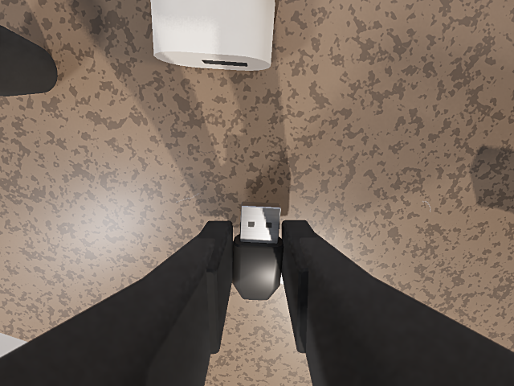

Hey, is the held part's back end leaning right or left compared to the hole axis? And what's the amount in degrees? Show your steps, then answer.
Tip at (261,204)
30 mm back along its center line: (255,287)
If it were straight, that would be at (255,286)
The difference has a component of 0.5 px right
At about 2.92 px/mm, that's 0.5 / 2.92 = 0.2 mm
Its back end leans asin(0.2 / 30) = 0° that way
So: 0°
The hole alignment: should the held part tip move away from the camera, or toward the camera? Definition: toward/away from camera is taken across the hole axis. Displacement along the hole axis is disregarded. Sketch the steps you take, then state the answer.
Tip at (261,204), hole at (225,63)
Gap along the axis ≈ 39.3 mm
Pushed straight in, it lands at (271,60)
Its miss has a component of 6.6 px toward the camera
Scale that way ≈ 0.82 px/mm
Offset = 6.6 / 0.82 = 8.0 mm
So: away
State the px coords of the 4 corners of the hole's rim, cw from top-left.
(200,59), (247,62), (247,66), (204,63)
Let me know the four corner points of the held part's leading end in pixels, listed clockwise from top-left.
(241,201), (279,203), (281,208), (240,205)
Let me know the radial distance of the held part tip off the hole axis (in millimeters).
14.7 mm
